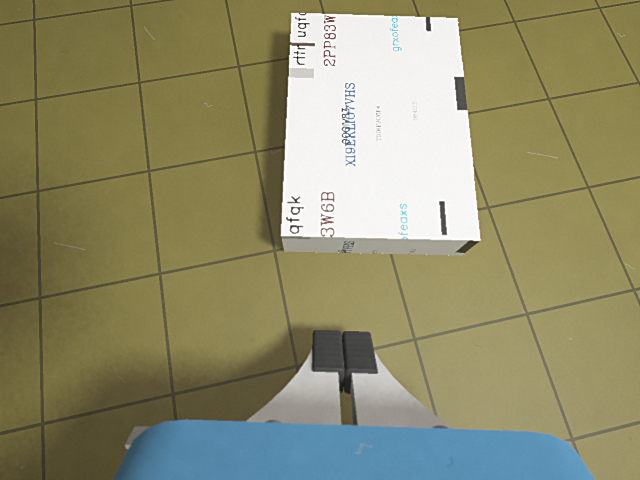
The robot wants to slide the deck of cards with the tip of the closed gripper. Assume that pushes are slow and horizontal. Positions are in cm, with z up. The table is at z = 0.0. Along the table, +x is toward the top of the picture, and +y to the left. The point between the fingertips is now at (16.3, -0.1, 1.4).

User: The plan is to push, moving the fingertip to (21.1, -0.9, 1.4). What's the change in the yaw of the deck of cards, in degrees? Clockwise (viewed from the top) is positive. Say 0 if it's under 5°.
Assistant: 0

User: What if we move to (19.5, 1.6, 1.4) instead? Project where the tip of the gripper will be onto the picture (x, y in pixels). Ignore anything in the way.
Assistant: (294, 249)

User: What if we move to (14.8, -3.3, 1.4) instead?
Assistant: (443, 391)

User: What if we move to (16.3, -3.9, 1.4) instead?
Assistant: (456, 341)
